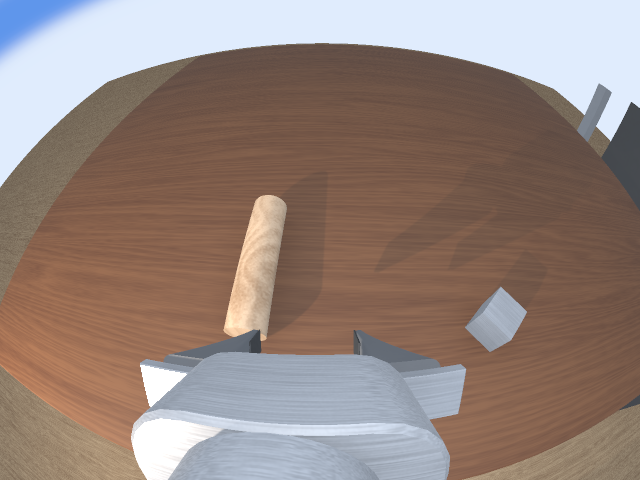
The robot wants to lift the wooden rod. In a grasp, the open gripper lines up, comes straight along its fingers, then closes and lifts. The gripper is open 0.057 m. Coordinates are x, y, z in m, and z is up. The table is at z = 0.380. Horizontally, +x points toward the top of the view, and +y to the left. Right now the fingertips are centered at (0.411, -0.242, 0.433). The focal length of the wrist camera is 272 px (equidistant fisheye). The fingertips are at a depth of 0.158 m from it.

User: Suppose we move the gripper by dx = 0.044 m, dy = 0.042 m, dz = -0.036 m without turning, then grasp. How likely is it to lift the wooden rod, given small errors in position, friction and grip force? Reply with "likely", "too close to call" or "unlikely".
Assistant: likely

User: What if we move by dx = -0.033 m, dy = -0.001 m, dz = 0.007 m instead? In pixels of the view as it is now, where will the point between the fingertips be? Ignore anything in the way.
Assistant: (307, 394)

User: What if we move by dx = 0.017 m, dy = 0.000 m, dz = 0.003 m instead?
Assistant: (306, 314)

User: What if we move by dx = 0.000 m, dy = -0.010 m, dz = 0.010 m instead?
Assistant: (322, 337)

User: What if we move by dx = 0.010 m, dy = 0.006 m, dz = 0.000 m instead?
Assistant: (297, 326)

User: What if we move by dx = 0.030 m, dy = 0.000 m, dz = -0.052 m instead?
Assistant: (310, 324)

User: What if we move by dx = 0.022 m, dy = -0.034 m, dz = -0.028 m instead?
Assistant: (356, 323)

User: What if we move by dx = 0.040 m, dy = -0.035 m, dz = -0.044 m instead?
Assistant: (354, 308)

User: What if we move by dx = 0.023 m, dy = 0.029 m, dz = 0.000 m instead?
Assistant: (262, 306)
